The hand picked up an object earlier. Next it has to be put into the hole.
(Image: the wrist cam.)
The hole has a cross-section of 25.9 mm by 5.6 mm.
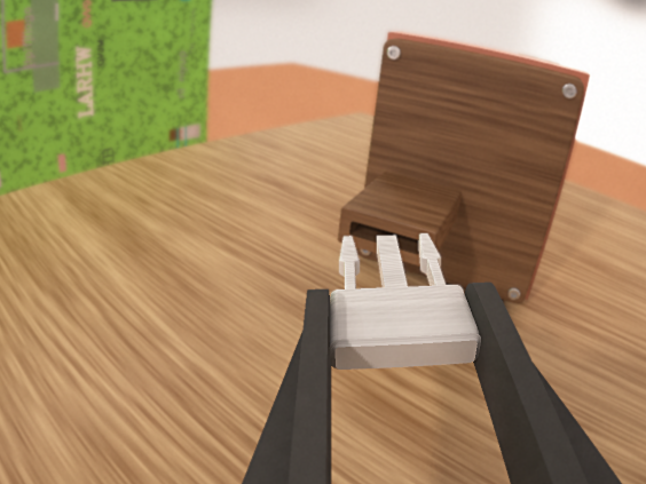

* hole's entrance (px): (384, 237)
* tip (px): (386, 242)
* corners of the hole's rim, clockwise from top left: (350, 220), (422, 240), (419, 255), (348, 234)
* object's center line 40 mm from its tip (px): (403, 338)
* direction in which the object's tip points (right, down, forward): [-0.02, -0.48, 0.88]

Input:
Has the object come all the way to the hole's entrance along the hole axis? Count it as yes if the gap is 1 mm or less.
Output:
no
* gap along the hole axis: 33.9 mm
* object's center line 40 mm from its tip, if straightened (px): (320, 321)
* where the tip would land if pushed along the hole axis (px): (419, 201)

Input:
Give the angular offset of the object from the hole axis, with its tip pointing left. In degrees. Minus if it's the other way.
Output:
24

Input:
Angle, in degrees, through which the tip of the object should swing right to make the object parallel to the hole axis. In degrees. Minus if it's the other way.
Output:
24

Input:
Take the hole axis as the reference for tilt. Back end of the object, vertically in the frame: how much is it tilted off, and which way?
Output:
3°, down

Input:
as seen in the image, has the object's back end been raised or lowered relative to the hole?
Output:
it's been lowered.

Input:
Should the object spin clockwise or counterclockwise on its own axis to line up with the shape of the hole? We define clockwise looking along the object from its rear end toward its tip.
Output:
clockwise

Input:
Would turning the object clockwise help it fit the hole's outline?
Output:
Yes.

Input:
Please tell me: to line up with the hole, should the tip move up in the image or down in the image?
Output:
down

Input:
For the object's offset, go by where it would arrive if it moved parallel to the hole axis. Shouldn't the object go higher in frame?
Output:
No
